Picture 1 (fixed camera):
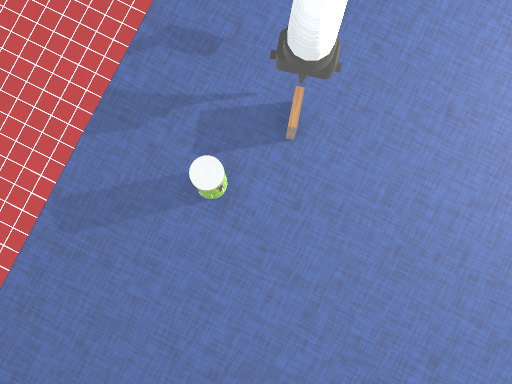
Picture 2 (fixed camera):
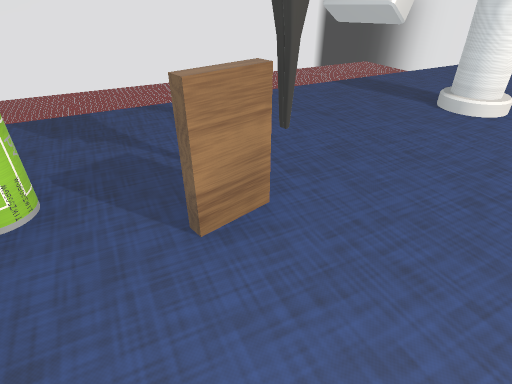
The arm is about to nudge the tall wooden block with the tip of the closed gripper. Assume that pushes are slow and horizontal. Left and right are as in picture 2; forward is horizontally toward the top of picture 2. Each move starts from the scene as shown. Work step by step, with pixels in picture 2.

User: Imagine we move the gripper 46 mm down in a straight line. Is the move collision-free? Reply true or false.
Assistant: Path of the gripper's tip: (284, 127) to (281, 179)
Height above the table: 55 mm to 9 mm
Nothing is in the way.
Answer: true

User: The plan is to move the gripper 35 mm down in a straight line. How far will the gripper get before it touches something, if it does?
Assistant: Path of the gripper's tip: (284, 127) to (282, 168)
Height above the table: 55 mm to 20 mm
Nothing is in the way.
Answer: All the way

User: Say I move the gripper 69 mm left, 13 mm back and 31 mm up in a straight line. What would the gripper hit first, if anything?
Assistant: Path of the gripper's tip: (284, 127) to (185, 90)
Height above the table: 55 mm to 86 mm
After 22 mm, a finger hits the tall wooden block at (258, 58).
Answer: The tall wooden block

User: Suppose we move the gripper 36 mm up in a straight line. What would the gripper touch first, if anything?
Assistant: Path of the gripper's tip: (284, 127) to (286, 78)
Height above the table: 55 mm to 92 mm
Nothing is in the way.
Answer: Nothing
